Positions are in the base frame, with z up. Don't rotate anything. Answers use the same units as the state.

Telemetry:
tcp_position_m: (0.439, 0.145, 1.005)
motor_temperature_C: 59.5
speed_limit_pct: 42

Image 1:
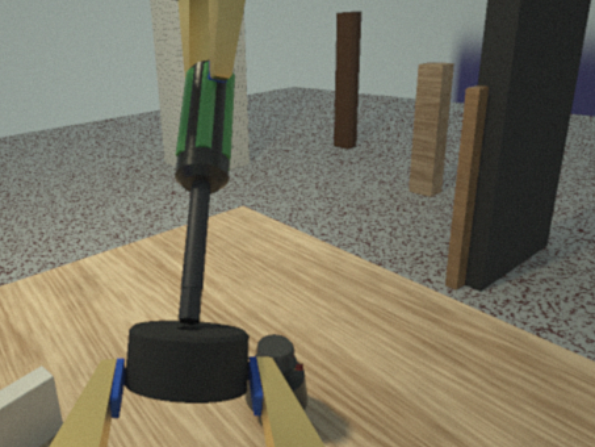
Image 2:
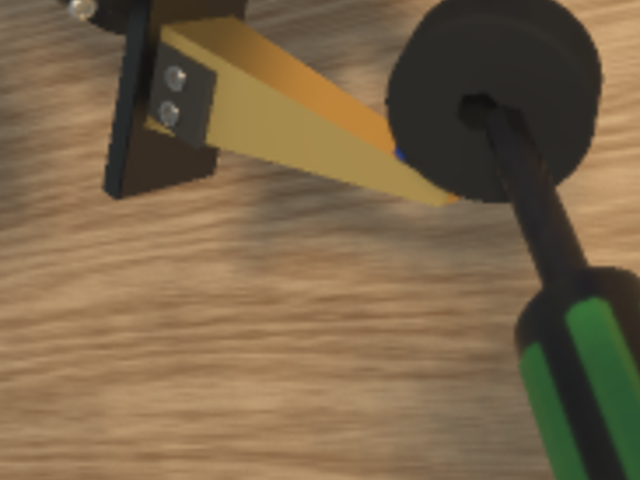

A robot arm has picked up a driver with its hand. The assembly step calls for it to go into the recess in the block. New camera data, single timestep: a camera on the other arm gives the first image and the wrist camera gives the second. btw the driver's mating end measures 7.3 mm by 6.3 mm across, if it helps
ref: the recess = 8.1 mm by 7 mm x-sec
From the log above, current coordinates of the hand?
(0.439, 0.145, 1.005)
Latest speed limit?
42%
